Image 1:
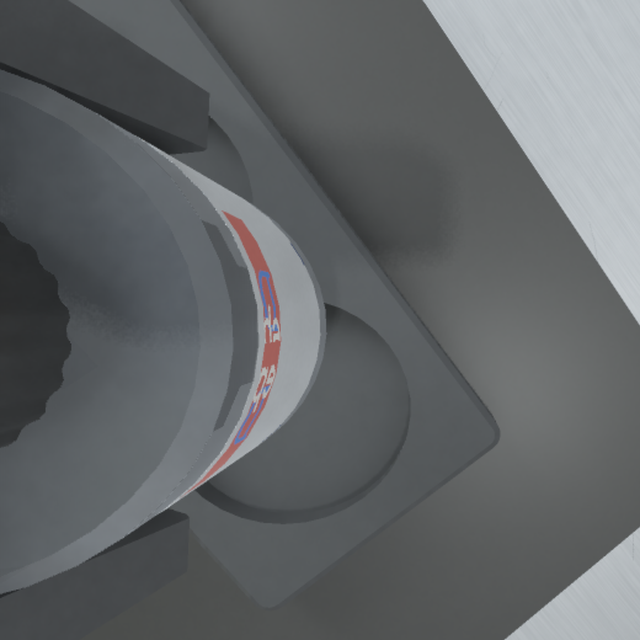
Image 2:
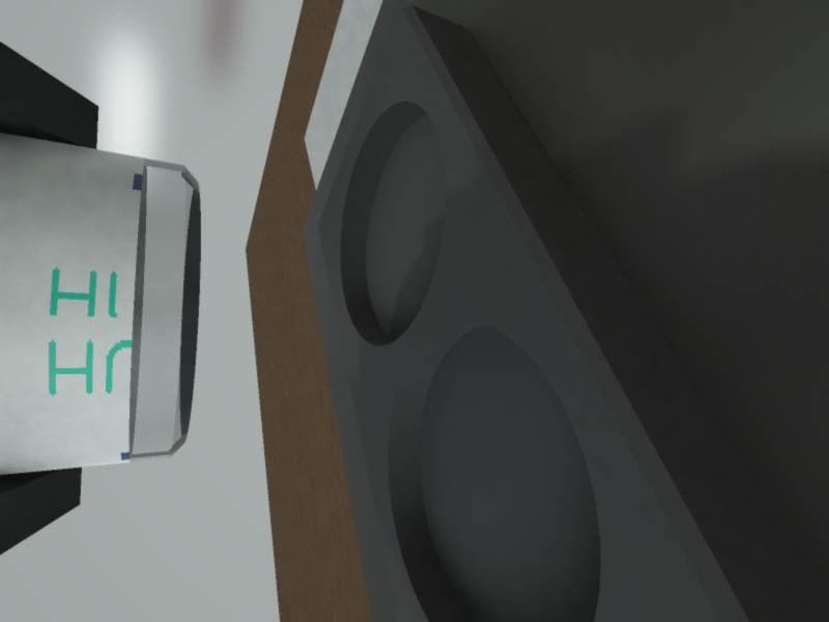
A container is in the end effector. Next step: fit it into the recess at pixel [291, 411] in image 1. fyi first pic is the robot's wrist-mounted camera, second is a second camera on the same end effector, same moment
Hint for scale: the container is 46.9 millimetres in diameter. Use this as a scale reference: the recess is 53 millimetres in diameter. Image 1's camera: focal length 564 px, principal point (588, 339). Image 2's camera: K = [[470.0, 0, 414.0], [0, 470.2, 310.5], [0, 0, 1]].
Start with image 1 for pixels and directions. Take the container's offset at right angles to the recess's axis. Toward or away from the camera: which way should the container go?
Toward the camera
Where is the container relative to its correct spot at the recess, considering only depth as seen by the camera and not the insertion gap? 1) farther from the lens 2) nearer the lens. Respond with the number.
1
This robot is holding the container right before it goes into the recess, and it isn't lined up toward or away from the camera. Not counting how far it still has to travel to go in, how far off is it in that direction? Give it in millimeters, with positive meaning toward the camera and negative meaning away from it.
-1.7 mm
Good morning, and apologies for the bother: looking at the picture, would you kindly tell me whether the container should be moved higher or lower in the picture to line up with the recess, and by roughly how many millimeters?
Lower, by 22.0 mm
